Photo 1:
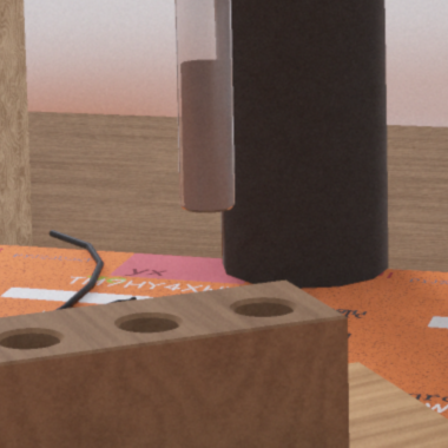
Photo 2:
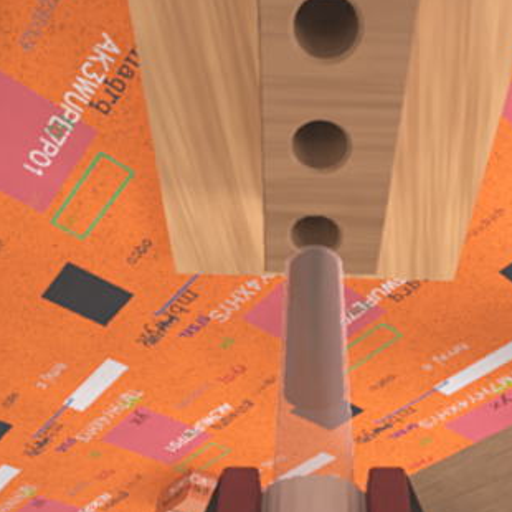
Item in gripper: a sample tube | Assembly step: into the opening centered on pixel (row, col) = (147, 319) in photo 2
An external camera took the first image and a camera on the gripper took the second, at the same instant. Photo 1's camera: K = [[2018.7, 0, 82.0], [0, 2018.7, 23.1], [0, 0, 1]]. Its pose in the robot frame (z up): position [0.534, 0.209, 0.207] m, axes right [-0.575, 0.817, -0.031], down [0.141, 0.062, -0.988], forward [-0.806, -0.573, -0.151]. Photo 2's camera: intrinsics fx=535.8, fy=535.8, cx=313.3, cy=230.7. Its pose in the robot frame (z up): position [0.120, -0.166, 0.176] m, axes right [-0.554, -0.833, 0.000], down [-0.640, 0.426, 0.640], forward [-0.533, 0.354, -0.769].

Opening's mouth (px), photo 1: [148, 322]
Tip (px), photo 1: [207, 206]
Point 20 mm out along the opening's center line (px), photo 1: [146, 258]
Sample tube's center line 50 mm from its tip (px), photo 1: [203, 43]
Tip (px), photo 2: [313, 263]
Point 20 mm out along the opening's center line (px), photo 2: [320, 182]
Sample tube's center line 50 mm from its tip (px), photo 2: [313, 417]
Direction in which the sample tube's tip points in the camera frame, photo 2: [0.00, -0.64, 0.77]
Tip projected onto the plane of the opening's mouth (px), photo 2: [313, 196]
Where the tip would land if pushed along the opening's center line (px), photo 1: [209, 315]
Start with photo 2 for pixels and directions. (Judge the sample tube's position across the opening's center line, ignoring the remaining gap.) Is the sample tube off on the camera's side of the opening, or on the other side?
the other side
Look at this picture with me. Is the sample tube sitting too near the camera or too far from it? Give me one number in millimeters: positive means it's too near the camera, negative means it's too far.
-19.4 mm
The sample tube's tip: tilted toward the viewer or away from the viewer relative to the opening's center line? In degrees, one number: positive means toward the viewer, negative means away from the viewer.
0.0
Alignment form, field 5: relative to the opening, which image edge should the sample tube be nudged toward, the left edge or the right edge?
Right edge
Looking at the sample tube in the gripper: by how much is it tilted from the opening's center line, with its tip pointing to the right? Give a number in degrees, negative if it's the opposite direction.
0.0
